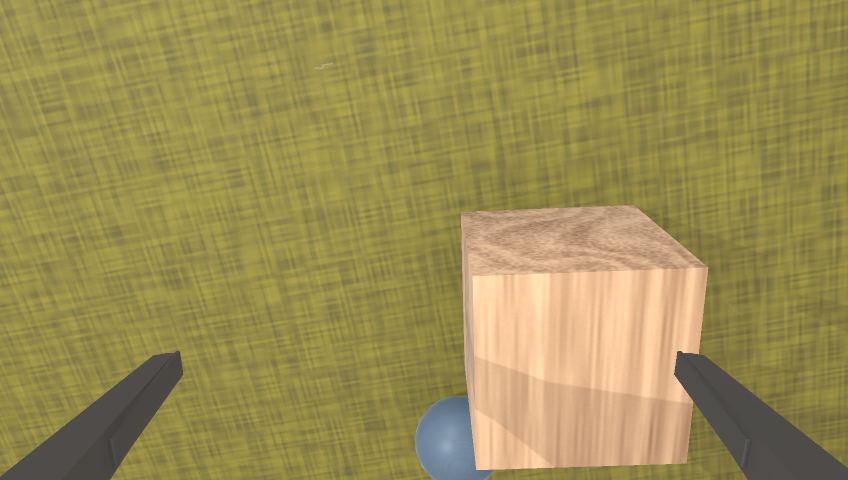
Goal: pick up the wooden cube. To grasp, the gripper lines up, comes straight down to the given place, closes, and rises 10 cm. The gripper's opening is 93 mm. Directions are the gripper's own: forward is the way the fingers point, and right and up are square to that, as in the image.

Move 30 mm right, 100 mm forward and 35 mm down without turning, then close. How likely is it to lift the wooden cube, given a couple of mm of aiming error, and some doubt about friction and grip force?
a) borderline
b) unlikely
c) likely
c
